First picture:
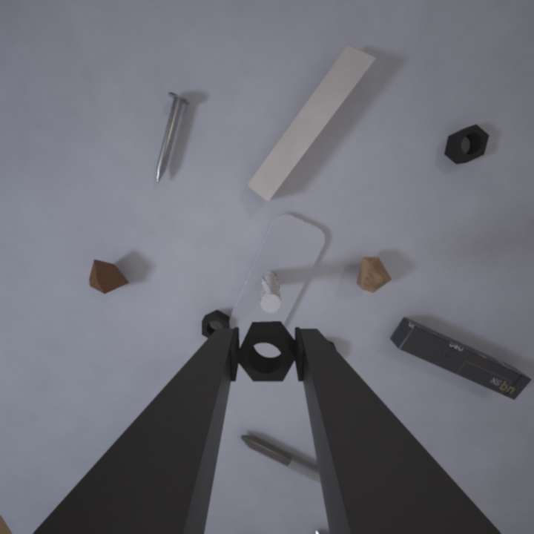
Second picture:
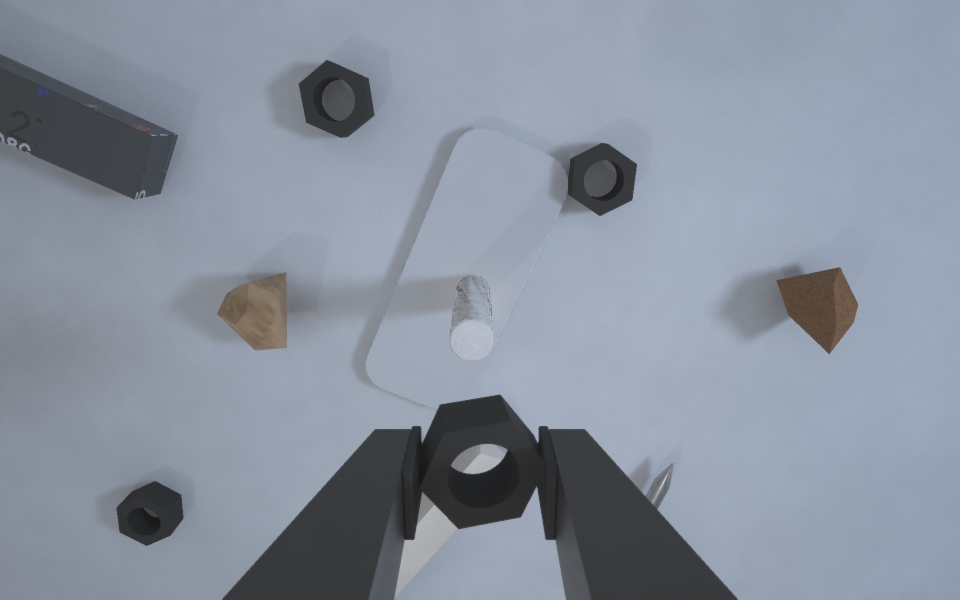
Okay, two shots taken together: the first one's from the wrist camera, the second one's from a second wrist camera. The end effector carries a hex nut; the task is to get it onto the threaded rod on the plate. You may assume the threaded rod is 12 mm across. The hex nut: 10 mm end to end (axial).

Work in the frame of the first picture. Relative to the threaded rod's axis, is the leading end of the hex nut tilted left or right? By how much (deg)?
right, 8°

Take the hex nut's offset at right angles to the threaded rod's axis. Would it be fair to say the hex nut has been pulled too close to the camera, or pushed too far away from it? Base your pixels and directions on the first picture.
pulled

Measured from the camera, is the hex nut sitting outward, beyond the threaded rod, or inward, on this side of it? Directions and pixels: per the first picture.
Inward

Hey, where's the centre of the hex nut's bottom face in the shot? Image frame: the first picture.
(268, 343)

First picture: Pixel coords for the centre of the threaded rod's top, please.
(271, 303)

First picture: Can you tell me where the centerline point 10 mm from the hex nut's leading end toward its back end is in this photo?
(265, 358)

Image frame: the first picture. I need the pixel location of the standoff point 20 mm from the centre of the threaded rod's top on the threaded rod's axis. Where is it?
(271, 319)

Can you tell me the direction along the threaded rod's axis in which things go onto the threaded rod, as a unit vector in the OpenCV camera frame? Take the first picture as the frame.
[0.00, -0.26, 0.97]

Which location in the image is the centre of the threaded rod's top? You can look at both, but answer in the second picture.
(471, 341)

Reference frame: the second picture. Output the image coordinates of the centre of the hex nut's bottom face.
(475, 444)

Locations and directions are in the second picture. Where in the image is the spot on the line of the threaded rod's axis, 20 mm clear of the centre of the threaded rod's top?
(470, 373)

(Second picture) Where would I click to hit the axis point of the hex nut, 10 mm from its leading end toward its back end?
(484, 475)

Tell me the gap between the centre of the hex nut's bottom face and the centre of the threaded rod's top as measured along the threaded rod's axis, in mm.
46.1 mm

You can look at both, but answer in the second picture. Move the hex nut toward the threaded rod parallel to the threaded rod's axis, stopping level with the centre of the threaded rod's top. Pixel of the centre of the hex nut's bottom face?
(477, 350)

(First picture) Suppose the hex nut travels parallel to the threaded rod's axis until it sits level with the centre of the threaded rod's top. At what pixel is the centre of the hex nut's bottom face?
(268, 299)
